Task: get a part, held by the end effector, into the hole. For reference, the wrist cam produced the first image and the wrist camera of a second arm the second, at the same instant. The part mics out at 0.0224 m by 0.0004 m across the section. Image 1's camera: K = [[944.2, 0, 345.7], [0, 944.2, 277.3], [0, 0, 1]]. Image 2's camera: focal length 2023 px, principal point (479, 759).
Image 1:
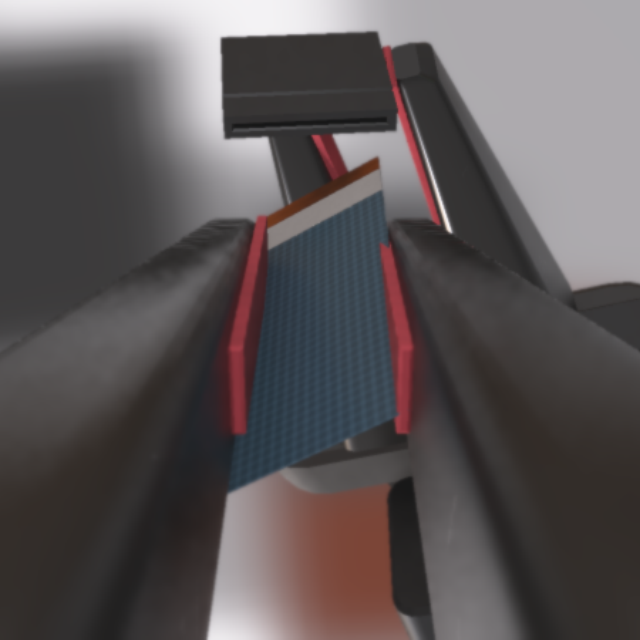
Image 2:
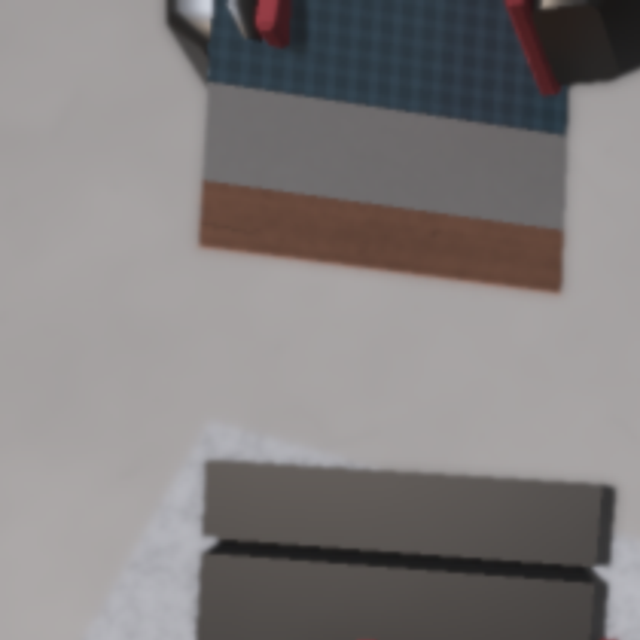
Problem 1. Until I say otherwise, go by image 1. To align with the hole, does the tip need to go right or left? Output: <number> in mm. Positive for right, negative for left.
1.5

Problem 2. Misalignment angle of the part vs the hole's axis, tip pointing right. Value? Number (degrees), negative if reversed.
4

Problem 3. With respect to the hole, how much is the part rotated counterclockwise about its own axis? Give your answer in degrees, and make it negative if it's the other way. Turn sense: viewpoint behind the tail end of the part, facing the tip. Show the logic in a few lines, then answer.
Across its tip, its midline runs from (247, 228) to (375, 158)
Matched to the hole, that would run from (235, 194) to (385, 193)
So it's rolled about 31° counterclockwise
Answer: 31

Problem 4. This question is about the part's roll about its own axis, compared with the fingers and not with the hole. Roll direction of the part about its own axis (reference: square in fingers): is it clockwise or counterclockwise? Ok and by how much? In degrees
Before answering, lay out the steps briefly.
Across its tip, its midline runs from (247, 228) to (375, 158)
Square in the fingers, that would run from (235, 194) to (385, 194)
So it's rolled about 31° counterclockwise
Answer: counterclockwise, 31°

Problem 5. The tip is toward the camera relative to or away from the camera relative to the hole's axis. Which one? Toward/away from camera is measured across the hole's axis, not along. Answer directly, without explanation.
away

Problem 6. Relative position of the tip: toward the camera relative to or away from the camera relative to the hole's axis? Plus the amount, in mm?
away, 3.7 mm

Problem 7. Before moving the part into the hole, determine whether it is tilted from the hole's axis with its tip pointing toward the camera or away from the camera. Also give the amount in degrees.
away, 11°
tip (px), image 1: (310, 194)
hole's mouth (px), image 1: (311, 124)
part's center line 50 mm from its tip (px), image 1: (305, 433)
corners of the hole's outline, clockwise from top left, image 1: (234, 125), (386, 118), (386, 123), (234, 130)
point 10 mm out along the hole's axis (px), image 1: (316, 164)
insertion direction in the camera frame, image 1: [-0.11, -0.69, 0.72]
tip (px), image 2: (383, 271)
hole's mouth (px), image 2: (408, 471)
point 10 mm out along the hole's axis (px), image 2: (419, 309)
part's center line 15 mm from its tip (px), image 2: (395, 32)
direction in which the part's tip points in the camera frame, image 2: [-0.04, 0.99, -0.10]
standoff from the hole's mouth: 11.7 mm
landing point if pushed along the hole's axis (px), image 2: (370, 467)
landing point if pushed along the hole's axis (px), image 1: (304, 145)
